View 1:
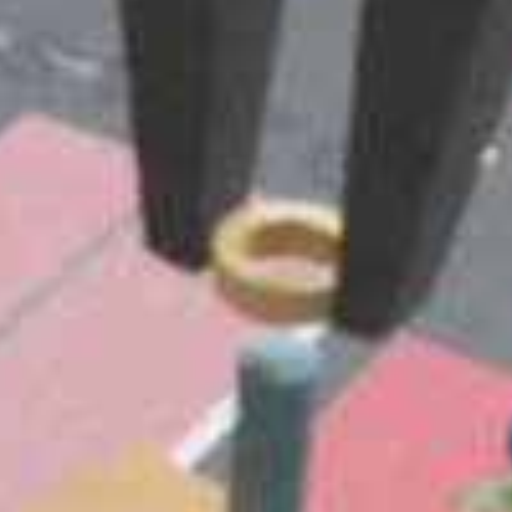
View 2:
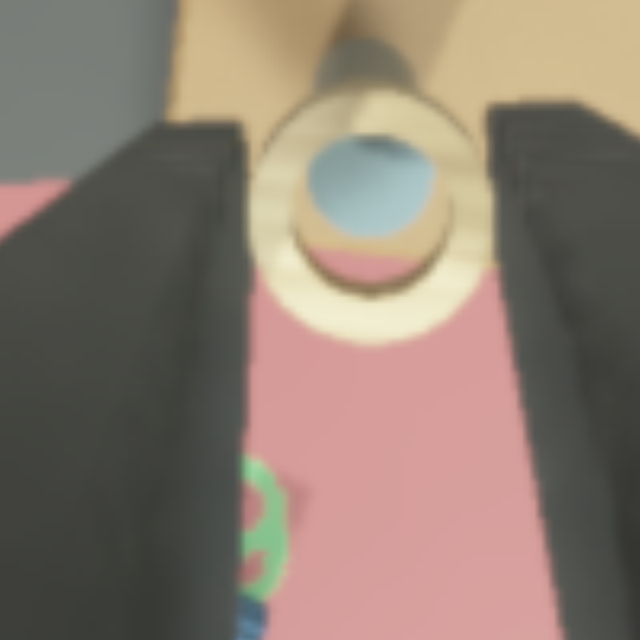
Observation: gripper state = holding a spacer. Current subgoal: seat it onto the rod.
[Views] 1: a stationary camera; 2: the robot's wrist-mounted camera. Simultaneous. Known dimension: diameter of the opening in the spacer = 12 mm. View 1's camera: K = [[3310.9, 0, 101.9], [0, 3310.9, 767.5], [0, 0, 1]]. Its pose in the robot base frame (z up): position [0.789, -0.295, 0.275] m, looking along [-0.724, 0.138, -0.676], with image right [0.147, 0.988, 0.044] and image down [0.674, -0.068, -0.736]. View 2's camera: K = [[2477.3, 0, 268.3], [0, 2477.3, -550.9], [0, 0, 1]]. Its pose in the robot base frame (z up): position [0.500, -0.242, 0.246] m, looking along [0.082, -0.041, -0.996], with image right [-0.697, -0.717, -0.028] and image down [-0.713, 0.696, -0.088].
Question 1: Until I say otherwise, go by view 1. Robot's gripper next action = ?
It's lined up and straight, so guide it straight on.
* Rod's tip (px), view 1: (280, 357)
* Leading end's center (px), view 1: (287, 286)
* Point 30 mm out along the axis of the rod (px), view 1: (301, 142)
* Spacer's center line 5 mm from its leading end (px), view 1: (291, 250)
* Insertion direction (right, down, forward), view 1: [-0.04, 0.74, 0.68]
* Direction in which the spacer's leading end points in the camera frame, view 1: [-0.05, 0.74, 0.68]
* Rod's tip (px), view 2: (369, 172)
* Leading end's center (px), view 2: (370, 199)
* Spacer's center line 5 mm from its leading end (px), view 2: (371, 214)
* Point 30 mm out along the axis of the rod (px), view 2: (375, 261)
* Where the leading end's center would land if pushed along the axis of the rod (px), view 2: (368, 171)
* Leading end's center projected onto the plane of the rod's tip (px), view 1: (280, 357)
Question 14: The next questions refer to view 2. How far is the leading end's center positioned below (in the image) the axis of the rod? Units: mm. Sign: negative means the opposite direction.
0.0
